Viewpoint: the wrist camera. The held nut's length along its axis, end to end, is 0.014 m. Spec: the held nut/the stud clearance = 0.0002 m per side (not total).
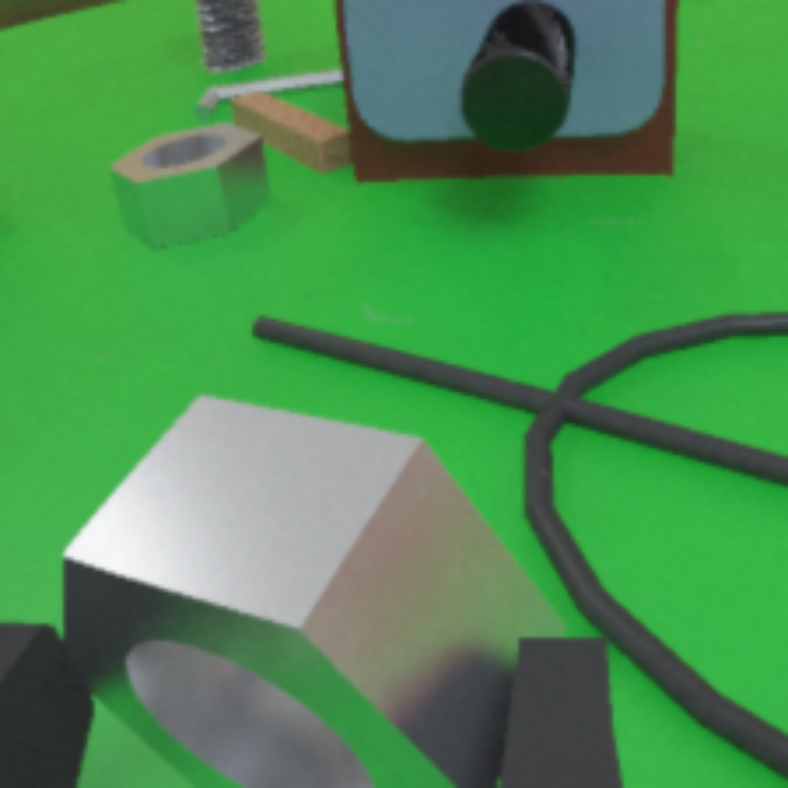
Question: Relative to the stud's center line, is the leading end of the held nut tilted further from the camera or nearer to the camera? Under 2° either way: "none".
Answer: Nearer
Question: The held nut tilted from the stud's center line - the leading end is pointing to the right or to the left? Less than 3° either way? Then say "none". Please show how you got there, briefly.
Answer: Leading end at [350, 567]
10 mm back along its center line: [275, 688]
If it were straight, that would be at [318, 689]
The difference has a component of 44.0 px to the left
At about 17.06 px/mm, that's 44.0 / 17.06 = 2.6 mm
Its back end leans asin(2.6 / 10) = 15° that way, so its leading end points to the right
So: Right
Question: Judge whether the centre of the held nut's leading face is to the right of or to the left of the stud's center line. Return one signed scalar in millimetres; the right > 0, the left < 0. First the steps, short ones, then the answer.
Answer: Leading end at [350, 567], stud at [513, 102]
Gap along the axis ≈ 91.4 mm
Pushed straight on, it lands at [491, 108]
Its miss has a component of 19.5 px to the left
Scale that way ≈ 7.07 px/mm
Offset = 19.5 / 7.07 = 2.8 mm
So: -2.8
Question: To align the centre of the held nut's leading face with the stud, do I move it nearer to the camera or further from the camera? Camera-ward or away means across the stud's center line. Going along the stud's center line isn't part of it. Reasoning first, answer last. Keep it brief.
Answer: Leading end at [350, 567], stud at [513, 102]
Gap along the axis ≈ 91.4 mm
Pushed straight on, it lands at [491, 108]
Its miss has a component of 12.0 px further from the camera
Scale that way ≈ 6.61 px/mm
Offset = 12.0 / 6.61 = 1.8 mm
So: Nearer
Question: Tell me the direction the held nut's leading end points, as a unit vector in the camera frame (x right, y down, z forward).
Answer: [0.29, -0.68, 0.67]
